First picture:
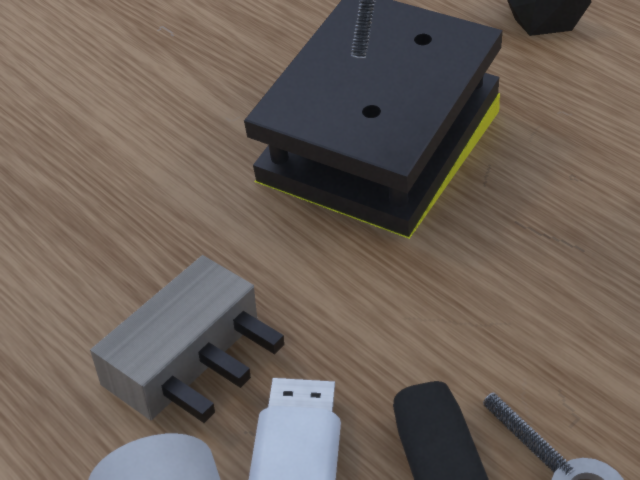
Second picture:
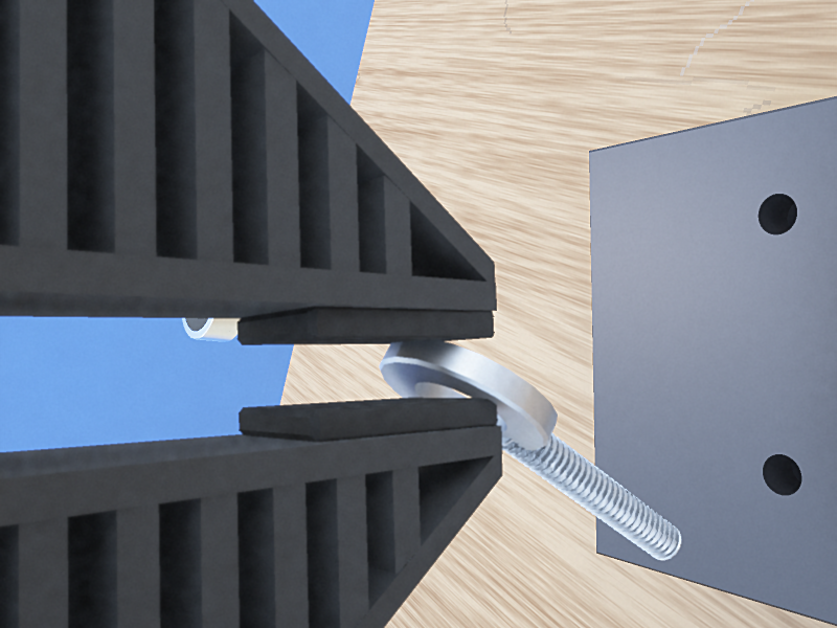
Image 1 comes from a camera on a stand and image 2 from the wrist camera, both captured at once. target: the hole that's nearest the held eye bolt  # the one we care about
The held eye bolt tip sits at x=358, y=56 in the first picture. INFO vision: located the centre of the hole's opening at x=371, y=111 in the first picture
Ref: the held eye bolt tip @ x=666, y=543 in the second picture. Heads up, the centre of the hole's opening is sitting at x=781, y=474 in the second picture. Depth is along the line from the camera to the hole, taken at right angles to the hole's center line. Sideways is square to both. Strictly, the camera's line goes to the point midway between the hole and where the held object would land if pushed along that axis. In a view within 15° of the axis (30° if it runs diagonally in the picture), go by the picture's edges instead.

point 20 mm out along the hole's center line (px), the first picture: x=367, y=52
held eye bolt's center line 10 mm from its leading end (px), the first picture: x=365, y=15
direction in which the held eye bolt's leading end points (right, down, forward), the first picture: [-0.15, 0.93, 0.33]
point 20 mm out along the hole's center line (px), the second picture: x=678, y=501
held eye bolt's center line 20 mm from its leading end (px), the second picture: x=542, y=452
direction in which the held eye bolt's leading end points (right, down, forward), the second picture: [0.71, 0.55, 0.44]
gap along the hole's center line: 2.18 cm
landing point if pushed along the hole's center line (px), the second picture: x=779, y=508
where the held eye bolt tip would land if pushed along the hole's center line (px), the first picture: x=363, y=121
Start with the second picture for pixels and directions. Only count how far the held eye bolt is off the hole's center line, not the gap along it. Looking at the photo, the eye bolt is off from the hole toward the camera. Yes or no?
No
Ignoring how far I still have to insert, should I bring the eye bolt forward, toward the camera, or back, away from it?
I should bring it forward.
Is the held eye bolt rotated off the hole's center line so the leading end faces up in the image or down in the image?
down
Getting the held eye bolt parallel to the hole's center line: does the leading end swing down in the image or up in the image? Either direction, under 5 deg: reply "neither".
up
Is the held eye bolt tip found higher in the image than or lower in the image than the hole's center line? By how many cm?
0.36 cm lower
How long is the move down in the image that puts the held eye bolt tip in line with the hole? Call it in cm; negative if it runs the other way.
-0.36
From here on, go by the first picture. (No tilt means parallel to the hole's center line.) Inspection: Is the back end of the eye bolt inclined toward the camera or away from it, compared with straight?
The back end is inclined 32° away from the camera.
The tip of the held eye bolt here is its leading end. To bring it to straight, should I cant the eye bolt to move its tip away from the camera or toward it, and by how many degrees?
Tip away from the camera, 32°
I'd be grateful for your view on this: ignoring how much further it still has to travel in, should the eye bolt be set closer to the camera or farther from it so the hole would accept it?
farther
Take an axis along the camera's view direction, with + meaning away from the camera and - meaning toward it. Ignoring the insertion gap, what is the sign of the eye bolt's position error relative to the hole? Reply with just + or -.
-
